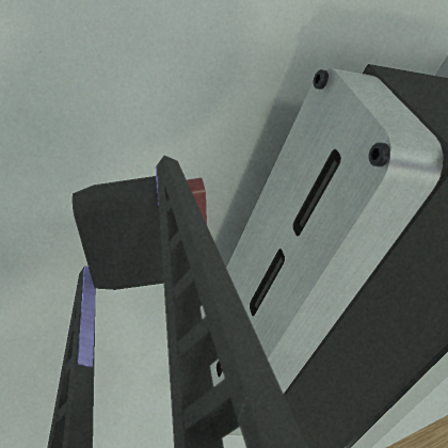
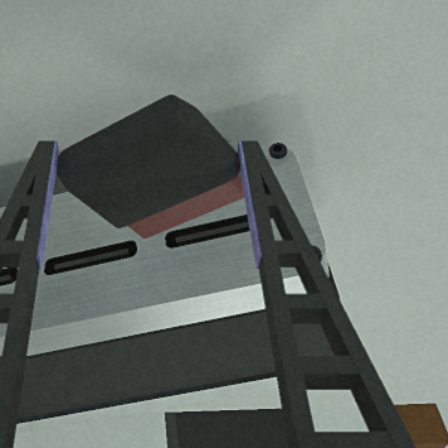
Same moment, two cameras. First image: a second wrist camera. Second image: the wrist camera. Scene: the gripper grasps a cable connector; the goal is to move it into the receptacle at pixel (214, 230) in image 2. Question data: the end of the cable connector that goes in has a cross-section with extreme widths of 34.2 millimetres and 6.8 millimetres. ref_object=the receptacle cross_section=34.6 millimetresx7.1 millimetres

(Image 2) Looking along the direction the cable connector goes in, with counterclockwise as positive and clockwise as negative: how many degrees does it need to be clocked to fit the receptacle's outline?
3.1°
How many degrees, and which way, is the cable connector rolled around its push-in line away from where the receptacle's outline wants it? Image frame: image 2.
3.1° clockwise.
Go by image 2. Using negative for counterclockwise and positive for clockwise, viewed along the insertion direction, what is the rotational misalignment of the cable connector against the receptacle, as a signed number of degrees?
+3.1°
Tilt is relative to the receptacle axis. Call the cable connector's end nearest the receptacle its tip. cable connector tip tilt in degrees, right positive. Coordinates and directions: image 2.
19.0
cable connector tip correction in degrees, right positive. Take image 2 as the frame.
-19.0
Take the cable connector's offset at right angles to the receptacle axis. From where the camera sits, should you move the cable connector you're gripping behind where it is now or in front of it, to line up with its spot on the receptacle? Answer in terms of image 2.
Behind
